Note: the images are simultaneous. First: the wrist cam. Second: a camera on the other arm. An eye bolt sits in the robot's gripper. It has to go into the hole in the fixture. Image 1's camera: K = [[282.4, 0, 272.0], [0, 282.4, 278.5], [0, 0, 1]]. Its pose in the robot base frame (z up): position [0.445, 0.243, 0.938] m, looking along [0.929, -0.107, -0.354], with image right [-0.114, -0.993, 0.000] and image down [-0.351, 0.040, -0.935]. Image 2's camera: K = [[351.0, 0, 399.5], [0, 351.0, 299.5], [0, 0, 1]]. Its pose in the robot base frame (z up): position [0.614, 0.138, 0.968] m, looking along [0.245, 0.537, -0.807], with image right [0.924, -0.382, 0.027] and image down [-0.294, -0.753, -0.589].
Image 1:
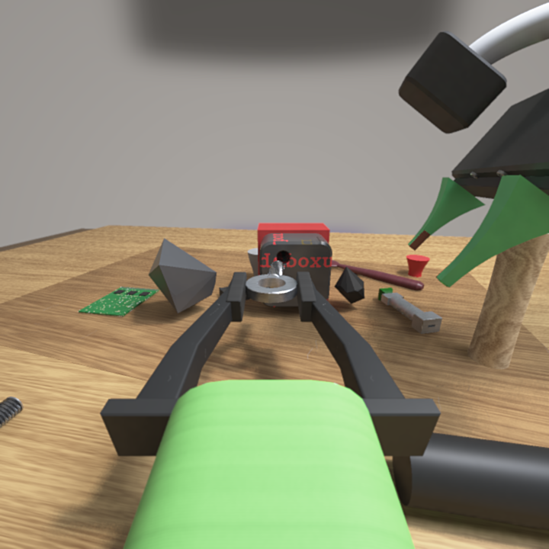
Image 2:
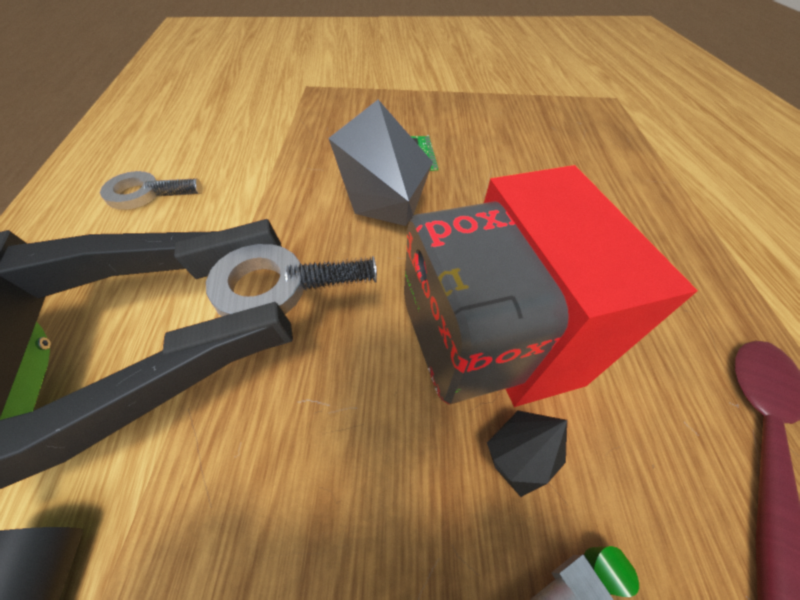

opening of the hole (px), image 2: (420, 266)
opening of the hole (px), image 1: (283, 257)
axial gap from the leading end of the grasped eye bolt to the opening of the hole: 15.2 mm
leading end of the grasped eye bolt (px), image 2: (375, 269)
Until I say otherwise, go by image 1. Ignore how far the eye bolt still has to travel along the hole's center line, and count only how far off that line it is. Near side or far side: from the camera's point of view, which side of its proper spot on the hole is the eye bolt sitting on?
Far side
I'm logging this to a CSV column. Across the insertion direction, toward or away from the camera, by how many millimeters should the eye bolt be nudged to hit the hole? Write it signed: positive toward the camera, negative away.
1.9
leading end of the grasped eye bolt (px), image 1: (277, 266)
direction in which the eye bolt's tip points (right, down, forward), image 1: [0.11, -0.34, 0.93]
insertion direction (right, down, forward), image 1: [0.00, -0.35, 0.94]
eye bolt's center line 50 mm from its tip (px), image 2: (227, 285)
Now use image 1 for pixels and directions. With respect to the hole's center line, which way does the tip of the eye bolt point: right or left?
right
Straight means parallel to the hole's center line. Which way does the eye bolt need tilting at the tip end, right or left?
Left
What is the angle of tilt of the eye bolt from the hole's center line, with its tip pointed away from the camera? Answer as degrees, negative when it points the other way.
1.1
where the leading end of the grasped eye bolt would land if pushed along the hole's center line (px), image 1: (277, 260)
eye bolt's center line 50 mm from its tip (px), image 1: (269, 293)
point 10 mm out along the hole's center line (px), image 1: (283, 261)
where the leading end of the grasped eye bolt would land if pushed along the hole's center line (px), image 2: (416, 261)
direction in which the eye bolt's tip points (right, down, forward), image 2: [0.98, -0.12, 0.13]
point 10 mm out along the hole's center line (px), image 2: (393, 271)
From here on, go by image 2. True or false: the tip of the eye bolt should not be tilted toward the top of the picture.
False
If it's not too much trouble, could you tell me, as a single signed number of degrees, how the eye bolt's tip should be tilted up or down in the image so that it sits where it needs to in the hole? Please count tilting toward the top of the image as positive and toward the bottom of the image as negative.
+5.0°
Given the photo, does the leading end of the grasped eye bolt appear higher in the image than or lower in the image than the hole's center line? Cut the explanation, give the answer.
higher
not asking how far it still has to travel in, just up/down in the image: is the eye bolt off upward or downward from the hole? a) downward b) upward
b
